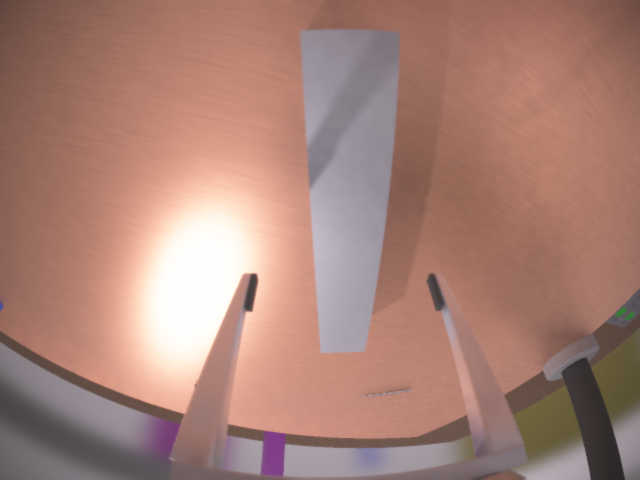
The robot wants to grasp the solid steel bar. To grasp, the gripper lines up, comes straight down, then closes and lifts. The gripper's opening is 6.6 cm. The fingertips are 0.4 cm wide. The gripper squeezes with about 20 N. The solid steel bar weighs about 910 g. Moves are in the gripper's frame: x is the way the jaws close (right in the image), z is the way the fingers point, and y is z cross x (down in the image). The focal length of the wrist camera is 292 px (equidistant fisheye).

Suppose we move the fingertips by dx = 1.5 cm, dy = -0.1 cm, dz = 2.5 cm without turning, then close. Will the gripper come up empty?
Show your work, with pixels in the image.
Open fingertips: (301, 234) and (443, 236)
Their height above the table: 1.4 cm
Way in: clear.
The fingers overlap it by 1.0 cm from their tips.
Width at the pads: 2.8 cm
Once gripped, the pads press on it head-on.
Weight: about 910 g
Center of mass: (345, 237), 0.3 cm horizontally from the middle of where it's gripped
The pads can hold that.
Answer: No

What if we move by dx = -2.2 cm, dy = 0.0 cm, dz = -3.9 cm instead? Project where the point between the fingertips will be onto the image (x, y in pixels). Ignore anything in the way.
(277, 373)

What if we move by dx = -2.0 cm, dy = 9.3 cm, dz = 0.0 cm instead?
(301, 375)
